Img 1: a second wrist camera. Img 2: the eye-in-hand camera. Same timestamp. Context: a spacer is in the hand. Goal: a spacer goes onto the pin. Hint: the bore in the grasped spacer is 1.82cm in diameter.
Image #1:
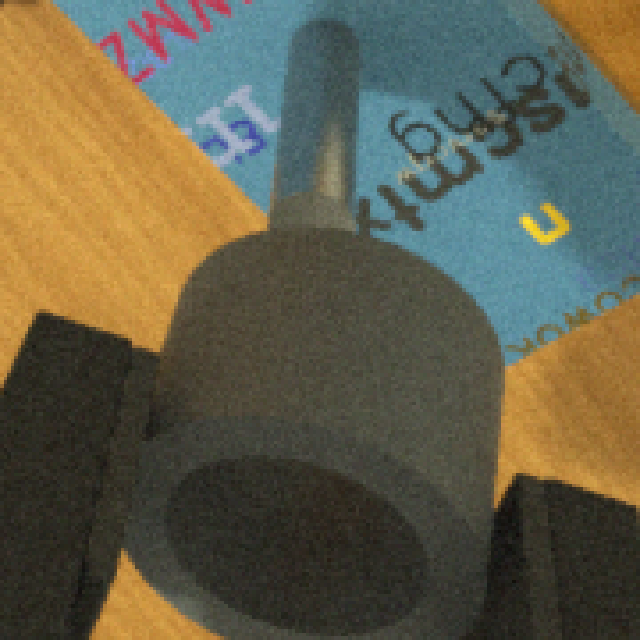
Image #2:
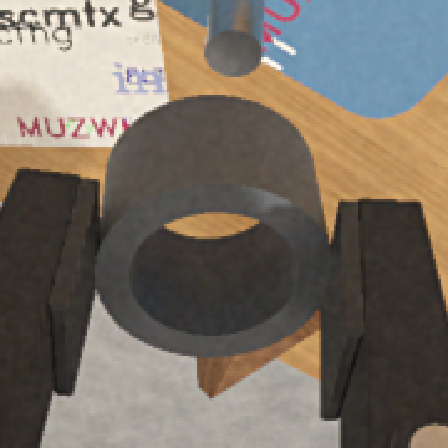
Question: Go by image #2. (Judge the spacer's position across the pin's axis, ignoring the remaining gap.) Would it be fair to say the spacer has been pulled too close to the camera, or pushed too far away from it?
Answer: pushed
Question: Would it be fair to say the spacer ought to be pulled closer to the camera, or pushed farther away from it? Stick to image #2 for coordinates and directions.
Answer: pulled
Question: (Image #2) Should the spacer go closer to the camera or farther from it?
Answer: Closer
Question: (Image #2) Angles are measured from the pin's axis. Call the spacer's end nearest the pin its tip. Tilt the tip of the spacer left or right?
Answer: Right
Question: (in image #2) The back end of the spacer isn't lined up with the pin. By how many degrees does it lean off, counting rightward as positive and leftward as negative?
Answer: +5°
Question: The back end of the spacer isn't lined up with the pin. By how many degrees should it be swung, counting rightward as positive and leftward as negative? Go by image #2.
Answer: -5°
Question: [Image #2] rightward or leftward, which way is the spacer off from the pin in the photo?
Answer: leftward
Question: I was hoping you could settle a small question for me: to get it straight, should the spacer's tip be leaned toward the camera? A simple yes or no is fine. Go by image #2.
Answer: Yes
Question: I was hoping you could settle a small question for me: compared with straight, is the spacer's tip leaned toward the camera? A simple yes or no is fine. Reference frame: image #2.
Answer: No
